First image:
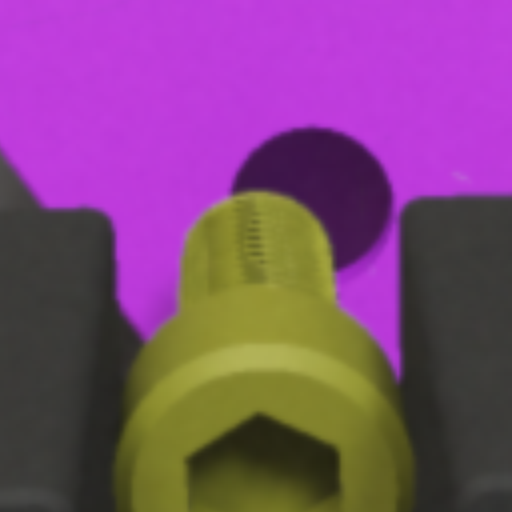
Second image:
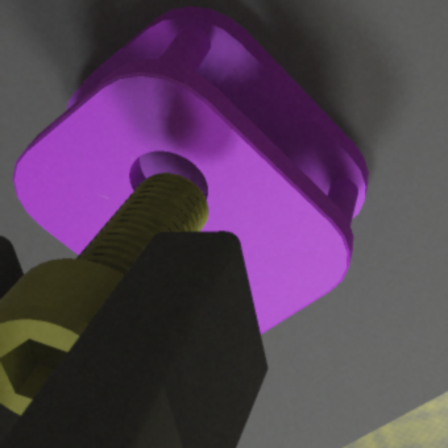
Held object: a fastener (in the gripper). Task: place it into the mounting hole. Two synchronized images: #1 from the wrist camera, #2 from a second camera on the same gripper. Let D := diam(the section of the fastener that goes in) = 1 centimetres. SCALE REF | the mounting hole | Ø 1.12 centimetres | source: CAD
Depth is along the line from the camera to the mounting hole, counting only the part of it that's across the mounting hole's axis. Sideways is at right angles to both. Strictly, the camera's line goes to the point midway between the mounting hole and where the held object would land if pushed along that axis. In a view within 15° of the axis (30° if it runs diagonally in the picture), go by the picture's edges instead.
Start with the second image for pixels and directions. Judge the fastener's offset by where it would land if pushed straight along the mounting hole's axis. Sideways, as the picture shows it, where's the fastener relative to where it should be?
Too far right
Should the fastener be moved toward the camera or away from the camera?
away from the camera
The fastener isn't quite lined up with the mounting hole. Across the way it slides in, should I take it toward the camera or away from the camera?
away
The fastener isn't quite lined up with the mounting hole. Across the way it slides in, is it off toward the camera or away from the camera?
toward
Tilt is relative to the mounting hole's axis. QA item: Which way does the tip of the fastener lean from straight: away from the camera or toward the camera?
The tip leans 4.6° away from the camera.
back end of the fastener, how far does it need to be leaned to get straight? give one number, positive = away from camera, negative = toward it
+4.6°
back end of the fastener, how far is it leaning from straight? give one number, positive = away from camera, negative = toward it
-4.6°
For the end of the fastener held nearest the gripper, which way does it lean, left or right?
left
